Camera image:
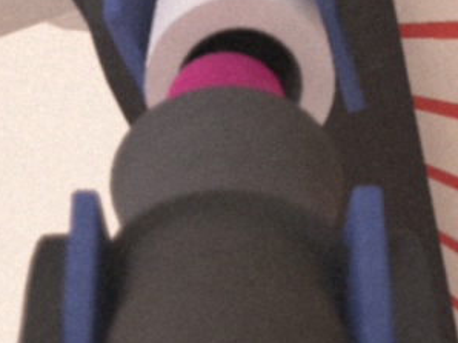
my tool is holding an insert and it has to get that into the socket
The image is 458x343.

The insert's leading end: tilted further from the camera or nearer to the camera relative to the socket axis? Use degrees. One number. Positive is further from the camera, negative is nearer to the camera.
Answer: -3
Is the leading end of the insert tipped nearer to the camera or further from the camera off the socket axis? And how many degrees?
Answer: 3 deg nearer
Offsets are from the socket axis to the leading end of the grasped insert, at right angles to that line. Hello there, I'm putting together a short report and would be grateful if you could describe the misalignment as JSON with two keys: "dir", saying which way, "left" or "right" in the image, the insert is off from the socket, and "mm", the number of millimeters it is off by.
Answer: {"dir": "left", "mm": 2}
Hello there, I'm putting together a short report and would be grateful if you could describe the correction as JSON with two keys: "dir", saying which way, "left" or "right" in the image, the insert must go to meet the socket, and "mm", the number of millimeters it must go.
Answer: {"dir": "right", "mm": 2}
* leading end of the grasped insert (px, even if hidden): [224, 105]
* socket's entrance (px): [239, 88]
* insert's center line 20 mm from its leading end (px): [225, 212]
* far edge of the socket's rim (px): [240, 140]
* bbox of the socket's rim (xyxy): [180, 32, 297, 140]
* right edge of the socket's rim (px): [298, 86]
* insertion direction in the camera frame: [0.03, -0.58, 0.81]
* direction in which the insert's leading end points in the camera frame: [0.03, -0.62, 0.79]
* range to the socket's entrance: 10.7 cm
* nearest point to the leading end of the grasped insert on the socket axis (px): [239, 103]
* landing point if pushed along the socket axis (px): [224, 90]
